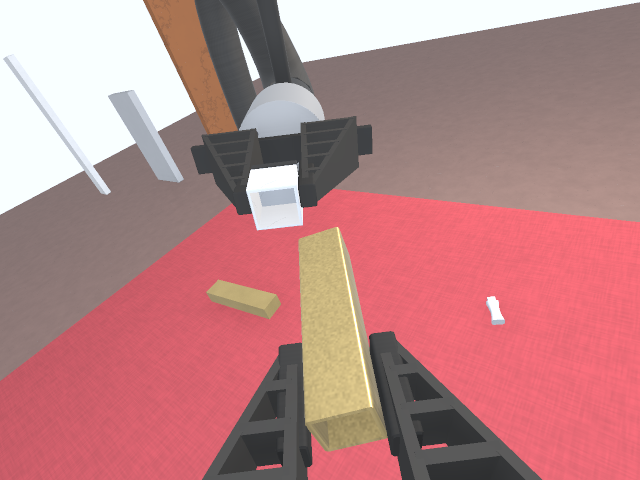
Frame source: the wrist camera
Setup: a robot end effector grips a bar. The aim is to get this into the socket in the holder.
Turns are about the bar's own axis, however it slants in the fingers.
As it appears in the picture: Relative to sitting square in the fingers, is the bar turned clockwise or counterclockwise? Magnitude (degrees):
Counterclockwise, 13°

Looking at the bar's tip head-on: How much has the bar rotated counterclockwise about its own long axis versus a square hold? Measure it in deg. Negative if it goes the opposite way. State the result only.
-13

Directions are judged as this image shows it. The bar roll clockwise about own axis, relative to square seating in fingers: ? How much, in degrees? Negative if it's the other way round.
-13
